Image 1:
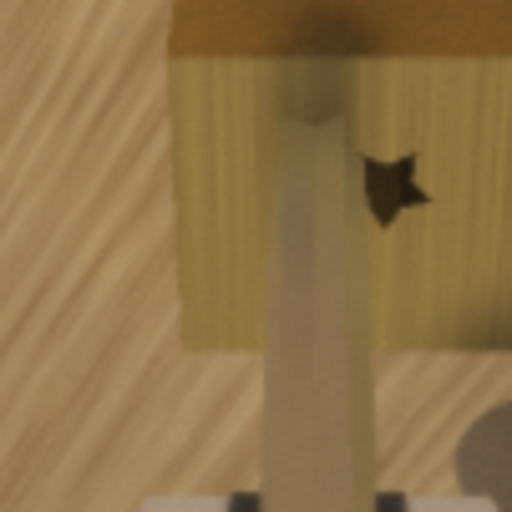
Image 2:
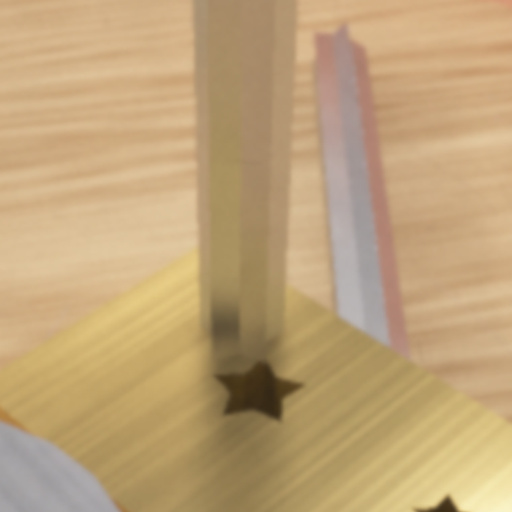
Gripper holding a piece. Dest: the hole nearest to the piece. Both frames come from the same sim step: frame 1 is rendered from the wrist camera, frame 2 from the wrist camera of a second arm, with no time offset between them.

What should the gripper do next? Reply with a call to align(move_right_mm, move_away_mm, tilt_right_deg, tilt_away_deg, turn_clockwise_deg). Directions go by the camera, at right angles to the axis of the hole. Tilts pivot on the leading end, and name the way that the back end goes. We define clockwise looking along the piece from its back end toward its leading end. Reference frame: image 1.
align(7.1, 5.0, 0, 0, 4)
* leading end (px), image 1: (317, 150)
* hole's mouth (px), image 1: (385, 188)
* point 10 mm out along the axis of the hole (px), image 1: (388, 239)
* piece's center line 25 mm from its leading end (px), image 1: (317, 284)
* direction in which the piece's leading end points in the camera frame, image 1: [0.00, -0.59, 0.80]
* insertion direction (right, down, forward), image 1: [0.00, -0.59, 0.80]
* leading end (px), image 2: (240, 336)
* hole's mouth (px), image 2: (257, 390)
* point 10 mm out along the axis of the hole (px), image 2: (259, 322)
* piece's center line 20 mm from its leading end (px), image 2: (242, 193)
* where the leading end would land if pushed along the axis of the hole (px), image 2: (240, 337)
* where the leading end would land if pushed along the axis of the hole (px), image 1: (317, 149)
